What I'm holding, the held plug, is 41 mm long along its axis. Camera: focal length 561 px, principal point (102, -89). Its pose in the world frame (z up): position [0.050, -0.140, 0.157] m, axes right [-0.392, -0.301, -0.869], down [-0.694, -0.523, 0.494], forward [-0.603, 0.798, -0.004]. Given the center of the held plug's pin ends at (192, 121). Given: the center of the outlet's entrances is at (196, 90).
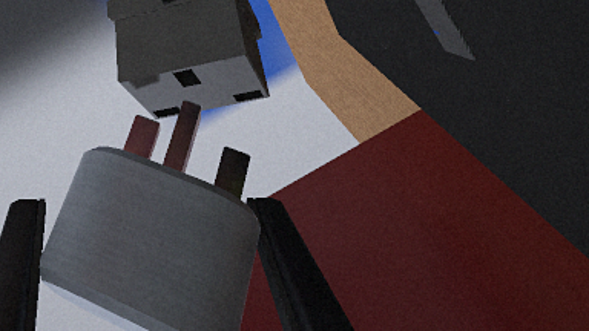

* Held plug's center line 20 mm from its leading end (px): (164, 211)
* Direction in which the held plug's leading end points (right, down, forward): [0.38, -0.72, 0.58]
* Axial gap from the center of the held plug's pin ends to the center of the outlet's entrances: 11 mm
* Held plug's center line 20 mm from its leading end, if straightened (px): (205, 217)
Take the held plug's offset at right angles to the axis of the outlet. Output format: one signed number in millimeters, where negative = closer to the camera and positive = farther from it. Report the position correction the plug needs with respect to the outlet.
8
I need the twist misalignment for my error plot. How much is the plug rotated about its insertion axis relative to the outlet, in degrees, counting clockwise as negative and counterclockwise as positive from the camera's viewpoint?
-18°
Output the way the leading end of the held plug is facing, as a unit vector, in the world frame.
[0.01, 0.72, -0.69]
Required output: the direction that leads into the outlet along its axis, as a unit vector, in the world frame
[0.12, 0.93, -0.35]
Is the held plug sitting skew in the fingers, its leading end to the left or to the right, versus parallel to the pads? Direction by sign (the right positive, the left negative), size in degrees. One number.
+23
